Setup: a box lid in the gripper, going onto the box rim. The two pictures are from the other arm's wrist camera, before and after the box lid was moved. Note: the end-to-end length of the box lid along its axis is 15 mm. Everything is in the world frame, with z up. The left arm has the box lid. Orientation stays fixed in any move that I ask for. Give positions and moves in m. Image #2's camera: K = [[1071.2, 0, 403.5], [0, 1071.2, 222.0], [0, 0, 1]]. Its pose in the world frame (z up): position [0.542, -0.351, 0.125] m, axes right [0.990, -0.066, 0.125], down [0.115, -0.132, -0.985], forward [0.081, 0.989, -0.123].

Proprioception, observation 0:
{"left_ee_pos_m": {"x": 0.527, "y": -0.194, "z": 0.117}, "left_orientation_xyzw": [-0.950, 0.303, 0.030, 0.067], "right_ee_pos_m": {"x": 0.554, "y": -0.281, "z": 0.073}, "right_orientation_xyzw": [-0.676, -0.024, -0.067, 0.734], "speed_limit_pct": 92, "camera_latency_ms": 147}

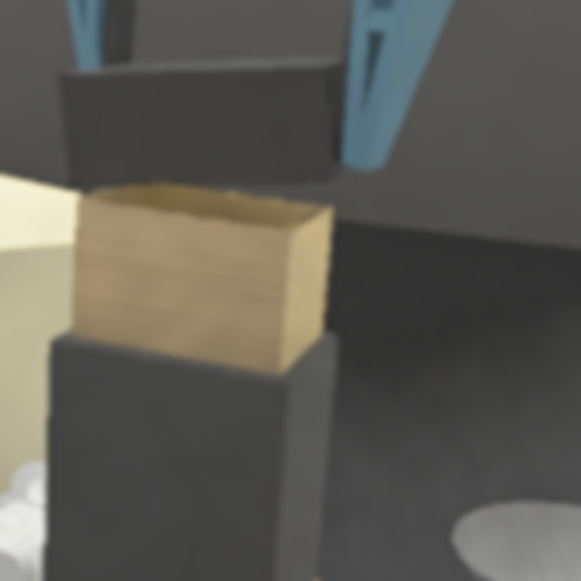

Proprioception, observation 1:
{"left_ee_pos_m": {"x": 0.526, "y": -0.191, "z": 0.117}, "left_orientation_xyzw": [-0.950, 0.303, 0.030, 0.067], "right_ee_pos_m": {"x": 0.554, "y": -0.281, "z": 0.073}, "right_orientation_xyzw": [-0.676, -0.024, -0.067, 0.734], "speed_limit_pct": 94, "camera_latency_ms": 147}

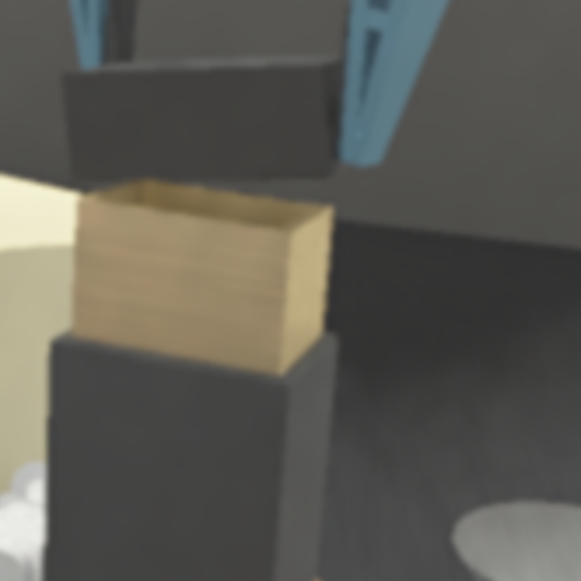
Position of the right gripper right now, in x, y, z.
{"x": 0.554, "y": -0.281, "z": 0.073}
